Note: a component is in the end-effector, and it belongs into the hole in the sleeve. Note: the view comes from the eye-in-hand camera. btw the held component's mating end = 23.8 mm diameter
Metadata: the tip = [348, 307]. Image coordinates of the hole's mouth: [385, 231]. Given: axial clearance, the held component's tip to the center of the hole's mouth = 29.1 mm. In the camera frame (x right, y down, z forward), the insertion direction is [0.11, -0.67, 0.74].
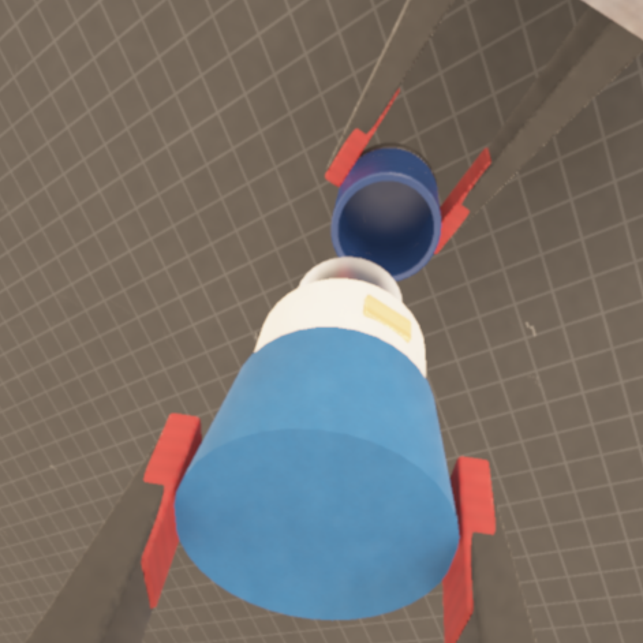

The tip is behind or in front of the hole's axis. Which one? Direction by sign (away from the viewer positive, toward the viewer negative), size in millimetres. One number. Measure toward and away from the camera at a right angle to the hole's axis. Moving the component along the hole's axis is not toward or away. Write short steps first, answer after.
Tip at [348, 307], hole at [385, 231]
Gap along the axis ≈ 29.1 mm
Pushed straight in, it lands at [356, 253]
Its miss has a component of 24.7 px away from the viewer
Scale that way ≈ 3.92 px/mm
Offset = 24.7 / 3.92 = 6.3 mm
Final answer: 6.3
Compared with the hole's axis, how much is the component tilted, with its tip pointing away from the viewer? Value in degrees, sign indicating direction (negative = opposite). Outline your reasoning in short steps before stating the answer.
If it were straight, the component would be seen about 28° from end-on
It's seen about 28° from end-on
Its tail end leans 28 - 28 = 0°
Final answer: 0
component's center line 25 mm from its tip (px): [339, 370]
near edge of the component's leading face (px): [353, 258]
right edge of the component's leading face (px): [399, 312]
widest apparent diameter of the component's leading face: 102 px
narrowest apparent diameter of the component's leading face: 93 px
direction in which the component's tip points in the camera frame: [0.11, -0.67, 0.73]
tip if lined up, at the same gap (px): [381, 283]
